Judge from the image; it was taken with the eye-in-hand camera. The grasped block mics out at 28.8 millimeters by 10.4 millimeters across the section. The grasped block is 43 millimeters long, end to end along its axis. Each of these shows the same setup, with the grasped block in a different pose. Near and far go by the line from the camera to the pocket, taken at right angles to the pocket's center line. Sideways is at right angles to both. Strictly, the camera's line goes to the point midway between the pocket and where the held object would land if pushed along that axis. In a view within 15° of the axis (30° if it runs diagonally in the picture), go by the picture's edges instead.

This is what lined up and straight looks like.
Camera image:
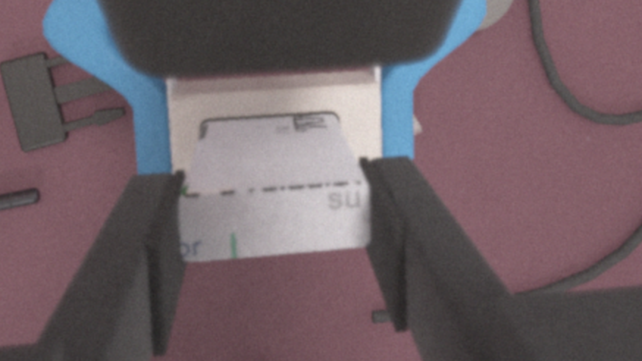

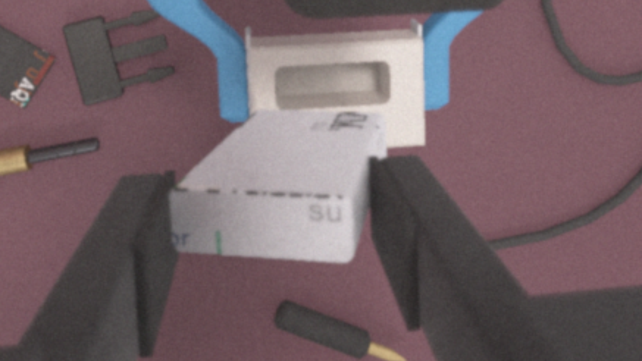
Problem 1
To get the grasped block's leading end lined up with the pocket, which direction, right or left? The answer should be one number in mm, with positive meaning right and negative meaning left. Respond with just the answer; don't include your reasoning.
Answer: 7.1
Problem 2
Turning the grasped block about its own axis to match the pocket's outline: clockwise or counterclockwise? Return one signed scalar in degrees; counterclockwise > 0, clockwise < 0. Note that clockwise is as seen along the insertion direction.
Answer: 0.0
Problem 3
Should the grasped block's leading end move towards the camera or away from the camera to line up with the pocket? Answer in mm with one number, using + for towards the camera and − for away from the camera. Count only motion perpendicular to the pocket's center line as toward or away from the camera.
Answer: 0.6

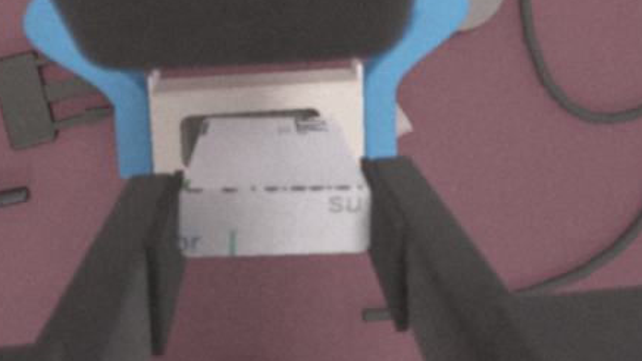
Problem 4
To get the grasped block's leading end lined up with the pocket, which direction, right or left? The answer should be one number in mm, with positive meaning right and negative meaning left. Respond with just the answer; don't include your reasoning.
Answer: -4.0
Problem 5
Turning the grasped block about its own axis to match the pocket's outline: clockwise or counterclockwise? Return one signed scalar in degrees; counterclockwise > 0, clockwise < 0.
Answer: 3.5
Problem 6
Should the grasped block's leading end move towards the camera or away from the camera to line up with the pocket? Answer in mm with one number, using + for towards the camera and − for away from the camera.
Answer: 0.7

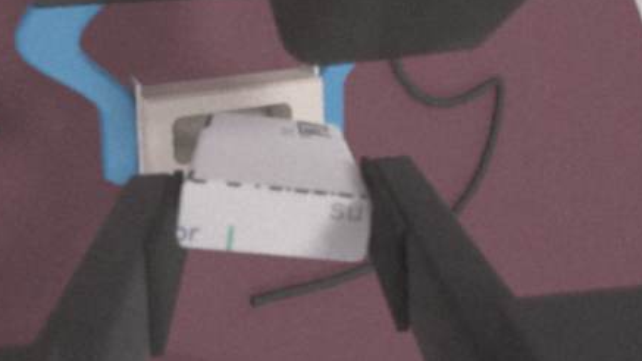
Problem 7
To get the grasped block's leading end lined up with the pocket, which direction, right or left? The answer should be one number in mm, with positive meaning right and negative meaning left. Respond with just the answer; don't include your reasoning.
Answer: -1.3
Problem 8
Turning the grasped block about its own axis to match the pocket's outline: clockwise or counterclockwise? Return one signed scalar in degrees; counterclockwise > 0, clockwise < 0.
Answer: 10.0
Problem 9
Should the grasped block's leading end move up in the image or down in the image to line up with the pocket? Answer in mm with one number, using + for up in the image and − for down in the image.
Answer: -3.4

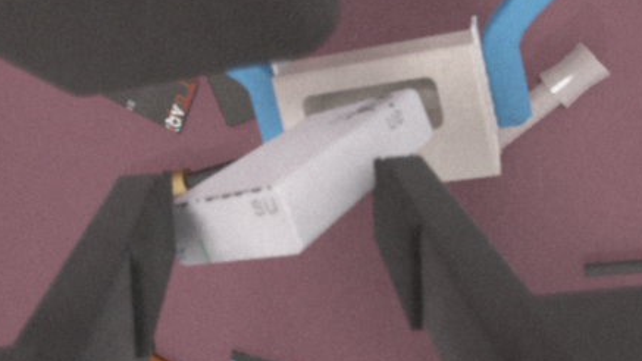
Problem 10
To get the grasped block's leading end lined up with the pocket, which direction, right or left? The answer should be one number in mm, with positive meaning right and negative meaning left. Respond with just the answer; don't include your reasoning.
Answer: -0.6
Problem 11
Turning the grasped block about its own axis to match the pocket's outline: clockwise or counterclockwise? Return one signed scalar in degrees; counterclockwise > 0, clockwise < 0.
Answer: -10.8

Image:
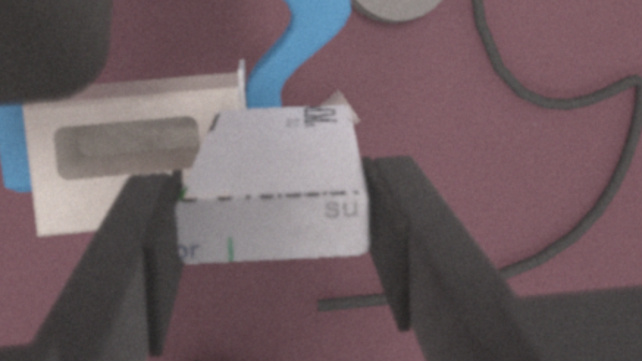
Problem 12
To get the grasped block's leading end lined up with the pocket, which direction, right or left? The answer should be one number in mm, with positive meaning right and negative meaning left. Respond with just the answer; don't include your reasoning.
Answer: -29.8
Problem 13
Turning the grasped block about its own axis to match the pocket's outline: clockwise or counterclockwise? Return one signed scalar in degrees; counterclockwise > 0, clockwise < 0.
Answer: 1.9
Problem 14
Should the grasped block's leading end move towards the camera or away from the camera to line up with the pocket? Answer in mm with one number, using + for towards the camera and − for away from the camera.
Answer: -14.3

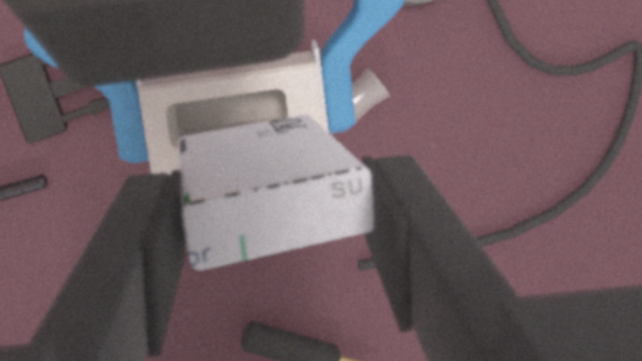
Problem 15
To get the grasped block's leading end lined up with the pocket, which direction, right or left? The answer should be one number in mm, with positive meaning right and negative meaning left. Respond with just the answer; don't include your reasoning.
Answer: -5.3
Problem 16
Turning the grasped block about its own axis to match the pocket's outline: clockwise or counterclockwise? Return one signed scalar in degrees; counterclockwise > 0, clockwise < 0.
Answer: 0.3
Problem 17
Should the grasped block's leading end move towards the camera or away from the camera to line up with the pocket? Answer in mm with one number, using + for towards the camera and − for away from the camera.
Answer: -1.5

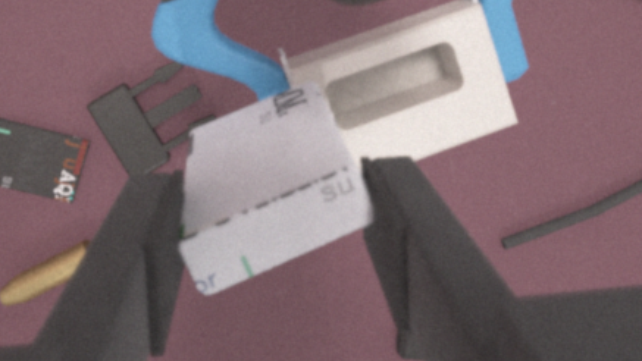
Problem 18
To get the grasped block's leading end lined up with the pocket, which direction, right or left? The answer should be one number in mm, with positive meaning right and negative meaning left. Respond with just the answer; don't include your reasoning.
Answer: 29.6
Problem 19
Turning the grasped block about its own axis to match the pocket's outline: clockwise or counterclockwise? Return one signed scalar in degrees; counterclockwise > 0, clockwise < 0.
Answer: -3.2
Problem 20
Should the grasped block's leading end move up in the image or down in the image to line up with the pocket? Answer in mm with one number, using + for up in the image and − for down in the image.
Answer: 7.4
